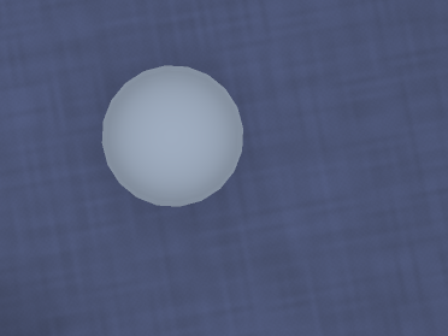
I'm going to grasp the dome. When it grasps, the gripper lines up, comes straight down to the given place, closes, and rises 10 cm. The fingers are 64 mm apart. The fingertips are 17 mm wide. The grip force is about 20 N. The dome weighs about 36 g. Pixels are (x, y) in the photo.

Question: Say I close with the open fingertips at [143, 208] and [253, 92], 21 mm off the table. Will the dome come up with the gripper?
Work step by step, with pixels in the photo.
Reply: Way in: clear.
The fingers overlap it by 9 mm from their tips.
They meet a corner or a slope.
That's too steep for friction to hold.
Answer: No
